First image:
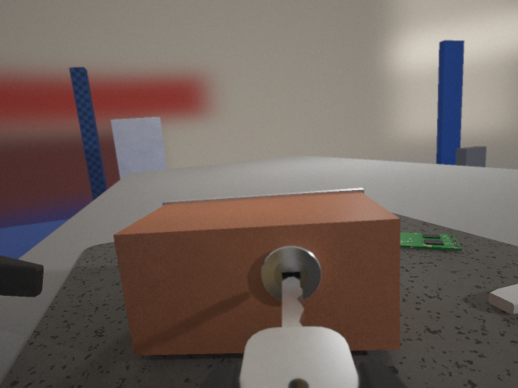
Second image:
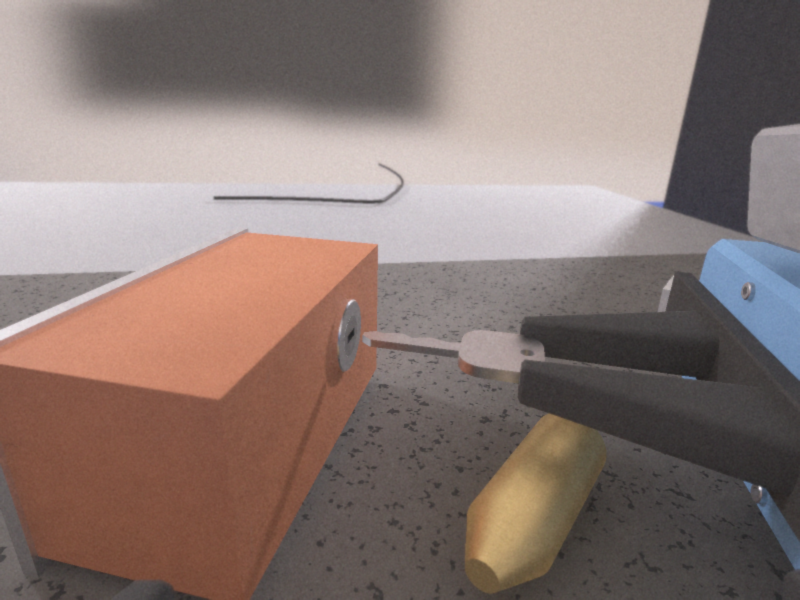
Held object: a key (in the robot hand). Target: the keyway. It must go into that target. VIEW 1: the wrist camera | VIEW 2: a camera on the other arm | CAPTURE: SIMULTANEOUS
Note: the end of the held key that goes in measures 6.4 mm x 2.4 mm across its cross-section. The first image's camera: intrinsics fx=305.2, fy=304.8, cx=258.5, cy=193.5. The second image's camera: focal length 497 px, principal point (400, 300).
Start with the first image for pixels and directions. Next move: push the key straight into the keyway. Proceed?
Yes. It's lined up and straight, so guide it straight in.
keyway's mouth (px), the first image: (291, 275)
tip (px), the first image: (291, 280)
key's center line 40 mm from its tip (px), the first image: (297, 365)
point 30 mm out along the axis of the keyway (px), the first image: (294, 326)
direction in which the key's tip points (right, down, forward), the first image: [0.07, -0.18, 0.98]
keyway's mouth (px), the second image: (350, 335)
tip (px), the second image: (363, 337)
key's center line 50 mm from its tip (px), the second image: (535, 359)
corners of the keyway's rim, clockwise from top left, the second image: (354, 327), (354, 335), (347, 344), (347, 336)
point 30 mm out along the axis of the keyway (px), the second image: (449, 348)
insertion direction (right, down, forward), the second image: [-0.97, -0.11, 0.19]
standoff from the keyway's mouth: 4.0 mm
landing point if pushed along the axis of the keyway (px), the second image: (350, 335)
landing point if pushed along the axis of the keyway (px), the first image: (291, 275)
